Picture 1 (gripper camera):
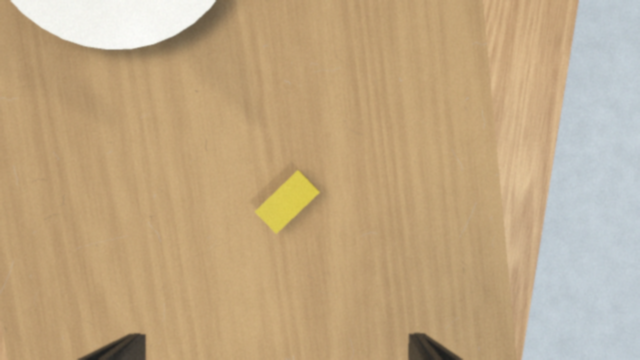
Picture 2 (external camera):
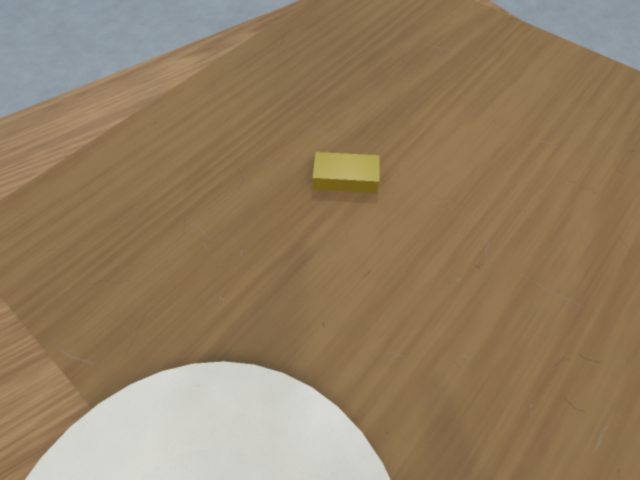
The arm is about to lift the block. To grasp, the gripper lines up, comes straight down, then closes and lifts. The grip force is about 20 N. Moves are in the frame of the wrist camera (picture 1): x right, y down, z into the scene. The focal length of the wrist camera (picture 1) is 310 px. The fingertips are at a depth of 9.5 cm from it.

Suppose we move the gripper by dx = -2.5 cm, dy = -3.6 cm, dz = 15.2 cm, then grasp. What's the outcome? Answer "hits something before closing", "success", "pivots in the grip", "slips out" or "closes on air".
success
